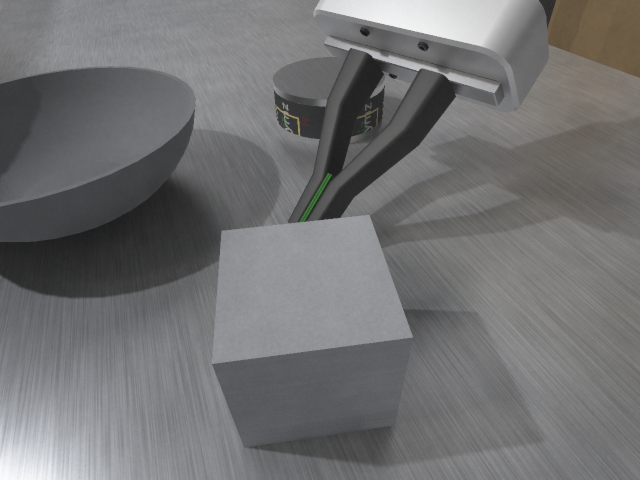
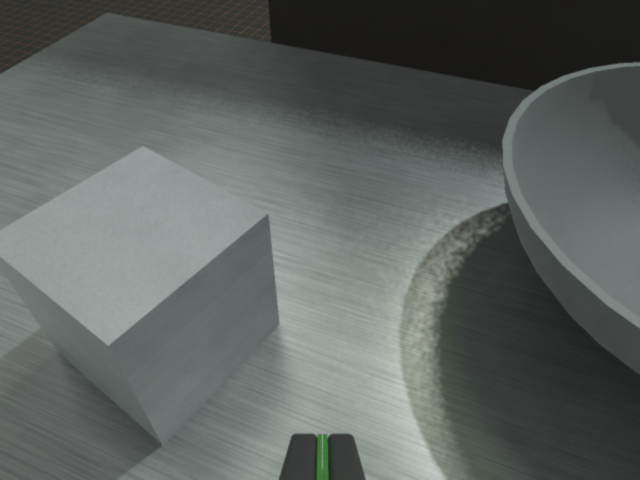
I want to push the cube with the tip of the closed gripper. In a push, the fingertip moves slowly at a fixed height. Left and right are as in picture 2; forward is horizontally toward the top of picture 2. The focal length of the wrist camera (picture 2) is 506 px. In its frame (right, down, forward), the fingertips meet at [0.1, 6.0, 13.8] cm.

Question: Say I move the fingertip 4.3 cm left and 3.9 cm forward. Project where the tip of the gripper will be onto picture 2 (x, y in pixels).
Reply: [189, 339]

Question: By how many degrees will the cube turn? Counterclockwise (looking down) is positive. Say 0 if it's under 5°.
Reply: 0
